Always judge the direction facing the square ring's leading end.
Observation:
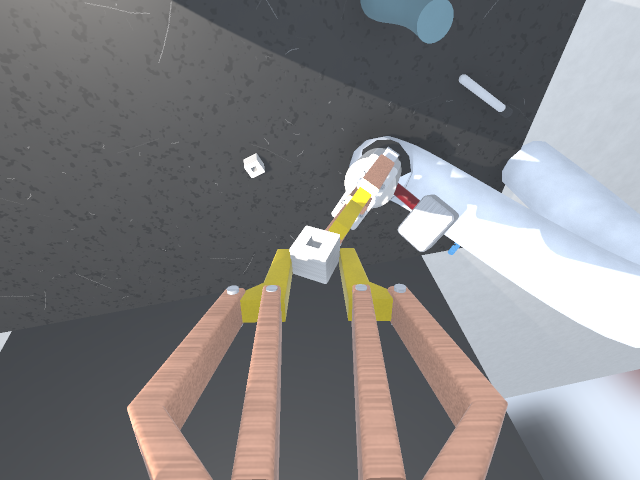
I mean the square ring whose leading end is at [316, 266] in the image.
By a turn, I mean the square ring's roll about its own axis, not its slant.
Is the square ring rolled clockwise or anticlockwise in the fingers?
anticlockwise
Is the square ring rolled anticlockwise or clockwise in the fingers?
anticlockwise
